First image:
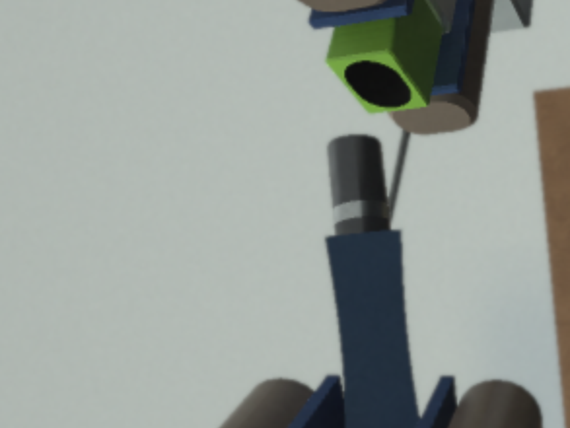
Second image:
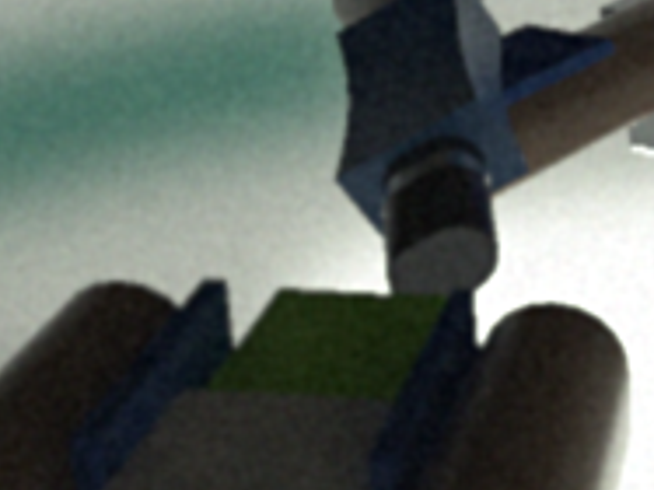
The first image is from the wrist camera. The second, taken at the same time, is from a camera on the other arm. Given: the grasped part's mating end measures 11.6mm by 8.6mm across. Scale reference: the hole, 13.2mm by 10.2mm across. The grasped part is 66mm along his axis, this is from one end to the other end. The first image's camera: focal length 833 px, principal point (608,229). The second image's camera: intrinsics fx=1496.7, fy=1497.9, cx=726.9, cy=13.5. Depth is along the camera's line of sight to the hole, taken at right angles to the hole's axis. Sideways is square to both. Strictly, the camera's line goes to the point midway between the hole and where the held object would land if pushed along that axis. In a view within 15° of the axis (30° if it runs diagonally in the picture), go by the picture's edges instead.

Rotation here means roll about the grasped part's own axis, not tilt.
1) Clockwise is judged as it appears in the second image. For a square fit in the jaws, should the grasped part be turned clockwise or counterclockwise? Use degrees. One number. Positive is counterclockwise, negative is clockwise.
-18
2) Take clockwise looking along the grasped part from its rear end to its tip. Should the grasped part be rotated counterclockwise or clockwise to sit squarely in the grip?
counterclockwise
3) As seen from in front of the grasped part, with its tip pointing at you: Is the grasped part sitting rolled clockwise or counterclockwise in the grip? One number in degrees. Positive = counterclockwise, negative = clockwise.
+18
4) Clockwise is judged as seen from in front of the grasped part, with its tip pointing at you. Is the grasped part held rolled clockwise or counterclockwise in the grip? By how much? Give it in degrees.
counterclockwise, 18 degrees
